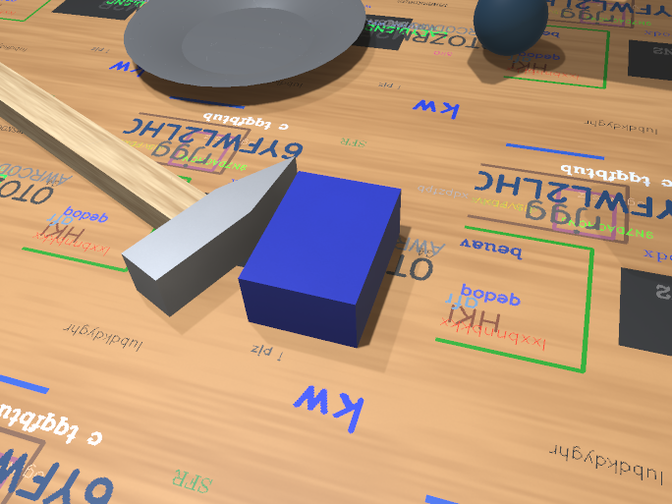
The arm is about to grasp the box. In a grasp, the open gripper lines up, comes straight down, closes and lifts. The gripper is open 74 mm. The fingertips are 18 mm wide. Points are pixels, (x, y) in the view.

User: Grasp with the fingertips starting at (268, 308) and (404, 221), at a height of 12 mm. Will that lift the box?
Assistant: No.
